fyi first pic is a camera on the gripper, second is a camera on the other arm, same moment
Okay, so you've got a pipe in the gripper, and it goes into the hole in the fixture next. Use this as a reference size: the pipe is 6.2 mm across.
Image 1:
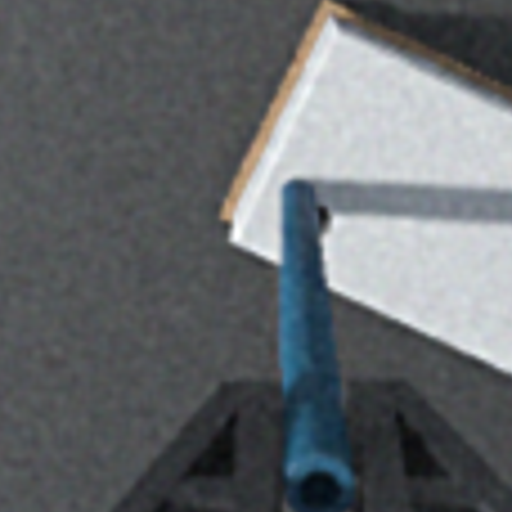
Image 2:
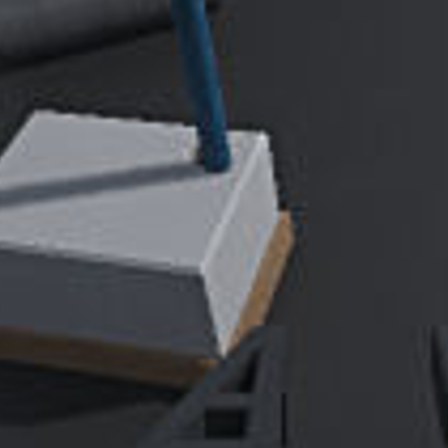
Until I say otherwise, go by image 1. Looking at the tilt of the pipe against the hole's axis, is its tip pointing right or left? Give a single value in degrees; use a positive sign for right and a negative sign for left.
0.0
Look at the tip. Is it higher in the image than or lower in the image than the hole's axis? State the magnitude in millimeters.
Higher, 5 mm
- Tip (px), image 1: (297, 194)
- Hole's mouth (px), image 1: (313, 222)
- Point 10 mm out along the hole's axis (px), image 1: (315, 235)
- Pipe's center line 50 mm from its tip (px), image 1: (302, 261)
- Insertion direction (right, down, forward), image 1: [0.00, -0.11, 0.99]
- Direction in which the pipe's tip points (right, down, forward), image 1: [0.00, -0.11, 0.99]
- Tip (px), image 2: (218, 165)
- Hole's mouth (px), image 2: (202, 153)
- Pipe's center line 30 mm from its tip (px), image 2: (195, 49)
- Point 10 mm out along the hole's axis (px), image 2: (194, 117)
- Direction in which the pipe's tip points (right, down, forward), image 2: [0.07, 0.77, 0.63]
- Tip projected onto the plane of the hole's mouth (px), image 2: (218, 165)
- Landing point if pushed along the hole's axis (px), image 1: (297, 194)
